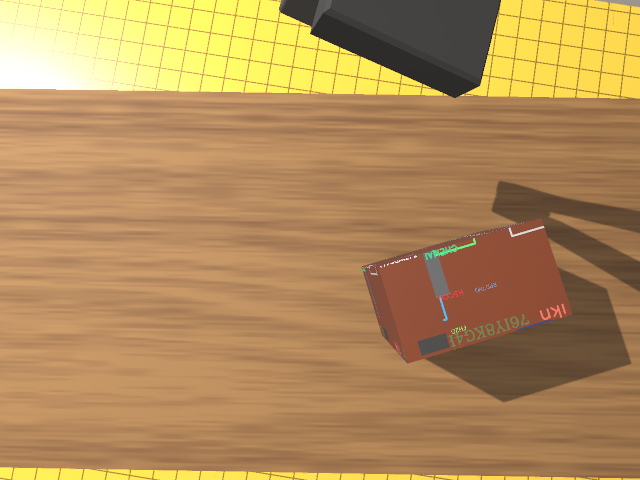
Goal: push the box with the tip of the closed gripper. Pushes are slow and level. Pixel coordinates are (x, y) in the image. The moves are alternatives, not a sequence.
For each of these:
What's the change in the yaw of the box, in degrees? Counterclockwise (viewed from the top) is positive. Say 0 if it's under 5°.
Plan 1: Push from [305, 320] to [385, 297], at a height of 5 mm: 0
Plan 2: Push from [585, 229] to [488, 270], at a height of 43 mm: 0
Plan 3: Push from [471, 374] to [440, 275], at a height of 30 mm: 0
